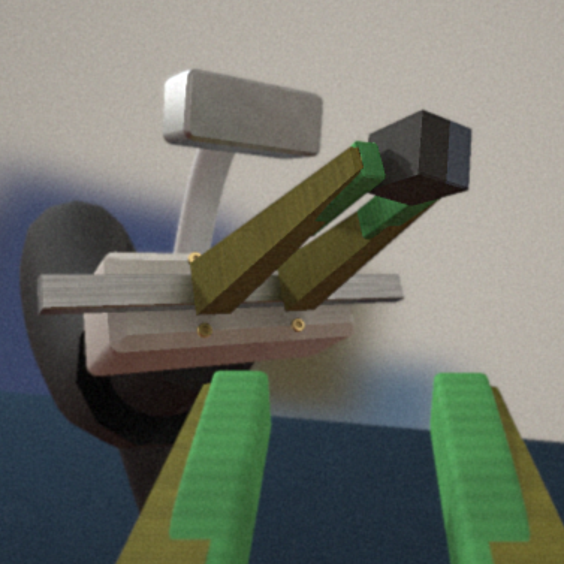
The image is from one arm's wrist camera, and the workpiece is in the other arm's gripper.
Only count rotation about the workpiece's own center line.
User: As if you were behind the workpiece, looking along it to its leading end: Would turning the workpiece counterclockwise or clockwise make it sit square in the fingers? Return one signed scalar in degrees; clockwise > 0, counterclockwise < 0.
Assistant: 9.5

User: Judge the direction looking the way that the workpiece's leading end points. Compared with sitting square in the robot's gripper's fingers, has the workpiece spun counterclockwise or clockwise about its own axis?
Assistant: counterclockwise
